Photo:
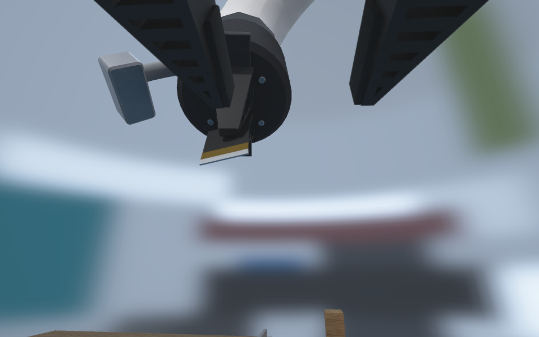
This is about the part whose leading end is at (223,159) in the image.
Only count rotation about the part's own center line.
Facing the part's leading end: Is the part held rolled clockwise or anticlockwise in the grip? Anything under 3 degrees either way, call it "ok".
Anticlockwise
